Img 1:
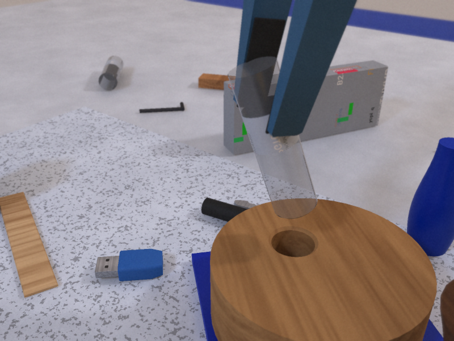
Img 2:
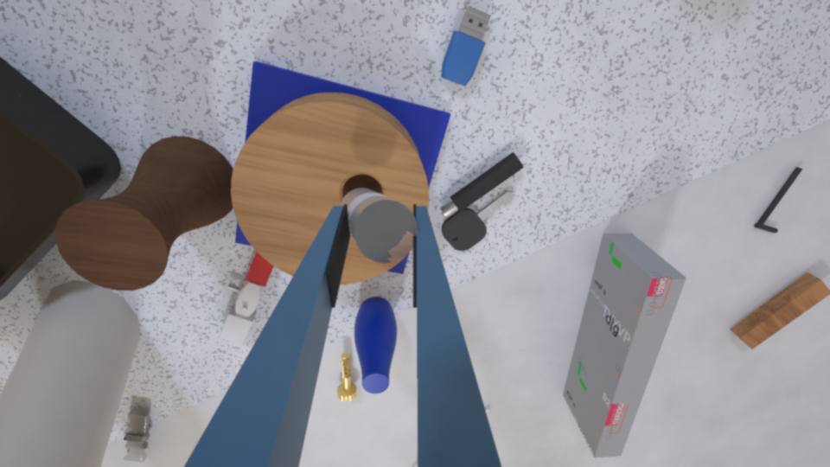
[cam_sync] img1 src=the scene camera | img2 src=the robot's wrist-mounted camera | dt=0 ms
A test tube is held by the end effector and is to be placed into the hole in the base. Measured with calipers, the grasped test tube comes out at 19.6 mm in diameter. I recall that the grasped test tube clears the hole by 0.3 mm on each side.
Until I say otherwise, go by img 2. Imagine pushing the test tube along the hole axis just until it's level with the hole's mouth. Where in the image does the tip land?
(363, 194)
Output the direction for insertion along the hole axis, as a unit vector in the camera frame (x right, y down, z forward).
[-0.08, -0.44, 0.89]
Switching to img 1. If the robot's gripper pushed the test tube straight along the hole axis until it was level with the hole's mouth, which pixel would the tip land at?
(292, 240)
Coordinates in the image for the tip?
(296, 206)
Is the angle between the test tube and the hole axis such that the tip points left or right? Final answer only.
Right
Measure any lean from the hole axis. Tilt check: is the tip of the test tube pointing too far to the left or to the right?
right
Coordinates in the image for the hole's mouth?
(293, 240)
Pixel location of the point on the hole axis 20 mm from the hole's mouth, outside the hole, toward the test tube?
(296, 204)
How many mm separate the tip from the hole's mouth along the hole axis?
18.9 mm
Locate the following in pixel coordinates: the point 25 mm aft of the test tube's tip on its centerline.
(281, 158)
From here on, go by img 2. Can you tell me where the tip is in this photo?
(361, 209)
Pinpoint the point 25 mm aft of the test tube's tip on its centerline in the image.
(369, 215)
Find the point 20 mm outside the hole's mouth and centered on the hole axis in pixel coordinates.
(361, 210)
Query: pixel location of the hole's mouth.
(362, 194)
